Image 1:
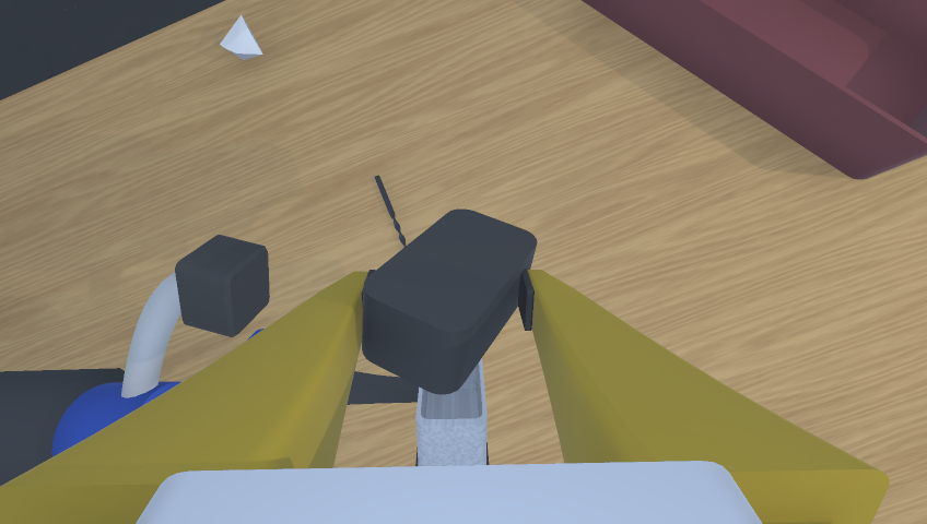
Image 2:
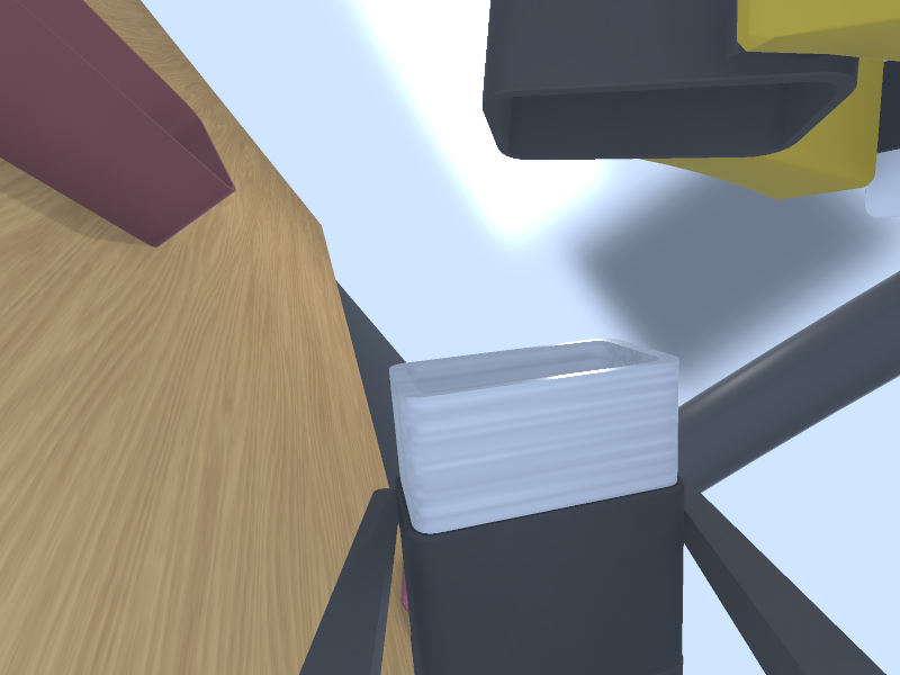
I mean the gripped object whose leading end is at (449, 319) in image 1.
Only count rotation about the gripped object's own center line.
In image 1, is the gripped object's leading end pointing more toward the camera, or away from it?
away
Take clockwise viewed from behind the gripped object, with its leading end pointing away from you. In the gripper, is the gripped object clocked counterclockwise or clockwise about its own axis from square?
clockwise
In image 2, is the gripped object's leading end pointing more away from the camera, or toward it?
toward
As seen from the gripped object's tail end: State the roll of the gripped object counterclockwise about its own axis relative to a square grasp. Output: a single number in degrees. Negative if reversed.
-29
